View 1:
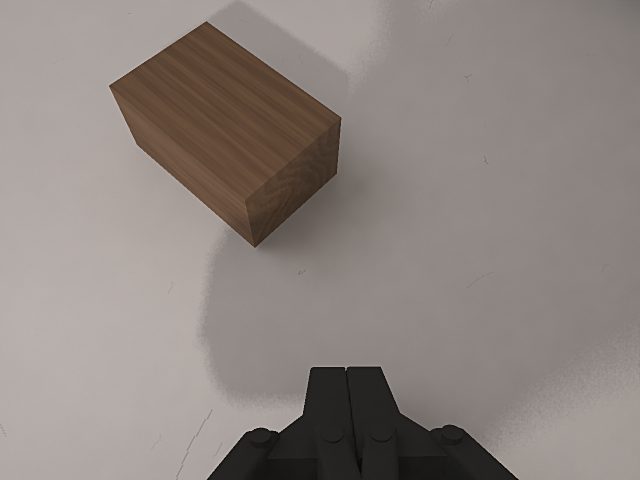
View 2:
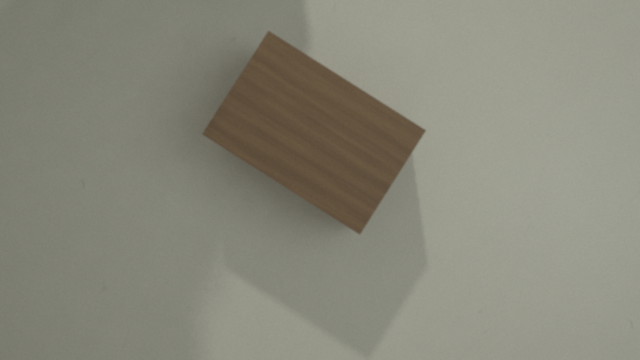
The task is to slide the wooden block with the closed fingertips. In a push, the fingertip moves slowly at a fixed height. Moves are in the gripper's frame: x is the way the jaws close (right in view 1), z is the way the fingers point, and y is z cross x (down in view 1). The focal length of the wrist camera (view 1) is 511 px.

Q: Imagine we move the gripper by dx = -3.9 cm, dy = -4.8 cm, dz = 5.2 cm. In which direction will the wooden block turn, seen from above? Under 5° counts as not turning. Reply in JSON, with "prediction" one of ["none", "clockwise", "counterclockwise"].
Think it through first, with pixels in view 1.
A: The push goes from [345, 397] to [221, 182].
In view 1, it goes mostly up.
The center of mass is at [230, 132].
The push's line passes left of the center of mass.
Pushing up, left of the center of mass, turns it clockwise.
Answer: {"prediction": "clockwise"}
